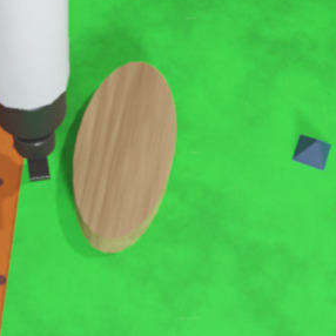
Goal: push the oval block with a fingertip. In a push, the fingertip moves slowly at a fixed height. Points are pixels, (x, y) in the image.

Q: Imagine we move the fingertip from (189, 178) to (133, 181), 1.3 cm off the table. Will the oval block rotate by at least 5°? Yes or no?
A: Yes
